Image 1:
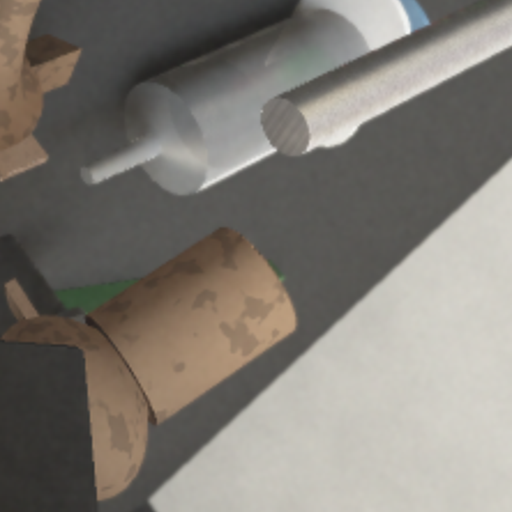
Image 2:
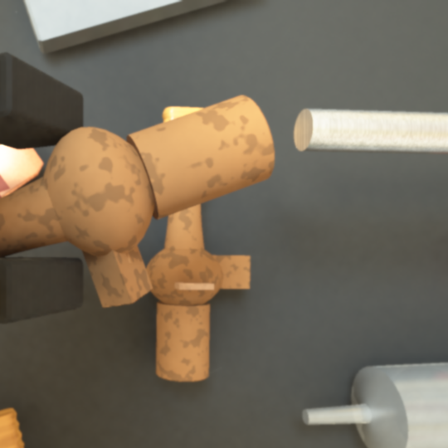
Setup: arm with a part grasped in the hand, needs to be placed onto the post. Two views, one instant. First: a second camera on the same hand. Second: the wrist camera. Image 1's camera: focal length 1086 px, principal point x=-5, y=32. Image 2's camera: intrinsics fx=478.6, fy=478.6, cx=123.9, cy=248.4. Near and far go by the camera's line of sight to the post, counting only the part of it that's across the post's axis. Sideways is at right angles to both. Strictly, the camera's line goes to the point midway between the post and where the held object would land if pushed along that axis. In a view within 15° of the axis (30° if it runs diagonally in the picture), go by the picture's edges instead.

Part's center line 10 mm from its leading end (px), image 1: x=183, y=326
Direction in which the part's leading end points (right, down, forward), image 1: [0.85, -0.49, 0.21]

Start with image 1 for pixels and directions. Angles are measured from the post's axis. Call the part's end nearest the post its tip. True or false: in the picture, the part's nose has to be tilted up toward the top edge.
False

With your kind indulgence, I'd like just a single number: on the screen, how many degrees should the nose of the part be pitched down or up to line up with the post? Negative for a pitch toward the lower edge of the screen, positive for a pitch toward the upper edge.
-4°
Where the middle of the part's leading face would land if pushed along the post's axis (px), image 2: x=340, y=140
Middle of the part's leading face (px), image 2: x=253, y=138
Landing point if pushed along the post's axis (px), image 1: x=340, y=228
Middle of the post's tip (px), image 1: x=284, y=127
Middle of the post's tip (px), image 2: x=303, y=130
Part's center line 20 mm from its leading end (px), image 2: x=132, y=181
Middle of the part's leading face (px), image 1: x=257, y=277
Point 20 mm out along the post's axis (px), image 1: x=161, y=188

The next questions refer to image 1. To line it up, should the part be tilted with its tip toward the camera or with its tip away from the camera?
Tilt it 20° with its tip away from the camera.

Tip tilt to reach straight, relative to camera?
20° away from the camera.
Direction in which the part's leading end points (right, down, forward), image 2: [0.94, -0.35, 0.07]

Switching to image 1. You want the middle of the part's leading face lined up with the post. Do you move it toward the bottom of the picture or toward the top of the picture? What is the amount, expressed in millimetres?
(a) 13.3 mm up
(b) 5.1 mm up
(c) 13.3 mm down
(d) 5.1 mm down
a

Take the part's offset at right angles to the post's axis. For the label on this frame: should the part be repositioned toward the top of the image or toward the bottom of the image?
Top
